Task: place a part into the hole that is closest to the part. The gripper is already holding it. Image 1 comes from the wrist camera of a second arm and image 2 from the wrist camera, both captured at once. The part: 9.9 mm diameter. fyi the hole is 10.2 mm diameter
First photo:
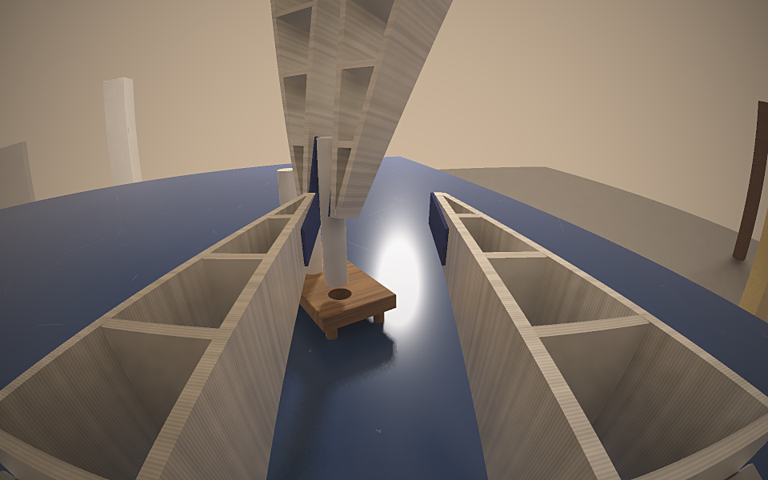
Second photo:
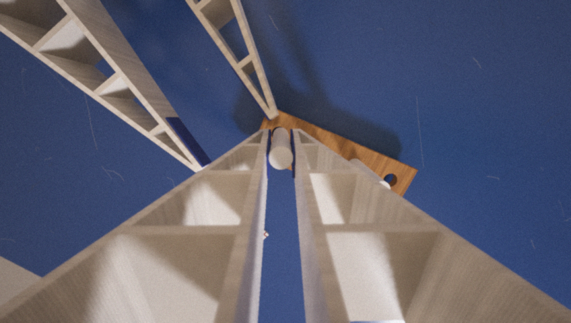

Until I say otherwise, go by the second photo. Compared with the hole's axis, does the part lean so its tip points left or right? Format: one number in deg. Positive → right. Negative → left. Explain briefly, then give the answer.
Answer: Tip at [280, 135]
50 mm back along its center line: [280, 152]
If it were straight, that would be at [280, 152]
The difference has a component of 0.0 px right
At about 2.22 px/mm, that's 0.0 / 2.22 = 0.0 mm
Its tail end leans asin(0.0 / 50) = 0° that way
Answer: 0
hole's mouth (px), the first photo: [339, 293]
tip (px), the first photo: [336, 282]
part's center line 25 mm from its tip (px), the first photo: [333, 226]
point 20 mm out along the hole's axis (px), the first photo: [337, 250]
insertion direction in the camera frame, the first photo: [0.01, 0.93, 0.36]
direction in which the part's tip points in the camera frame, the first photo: [0.01, 0.93, 0.36]
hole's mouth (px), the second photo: [279, 134]
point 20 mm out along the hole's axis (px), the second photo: [278, 139]
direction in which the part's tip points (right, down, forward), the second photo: [-0.02, -0.26, 0.96]
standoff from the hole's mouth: 5.6 mm
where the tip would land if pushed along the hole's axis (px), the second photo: [280, 133]
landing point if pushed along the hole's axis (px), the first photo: [337, 293]
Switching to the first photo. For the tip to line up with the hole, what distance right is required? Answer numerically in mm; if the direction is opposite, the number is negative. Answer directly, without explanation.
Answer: 1.1
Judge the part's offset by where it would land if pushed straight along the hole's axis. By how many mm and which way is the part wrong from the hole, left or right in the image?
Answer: 1.1 mm left
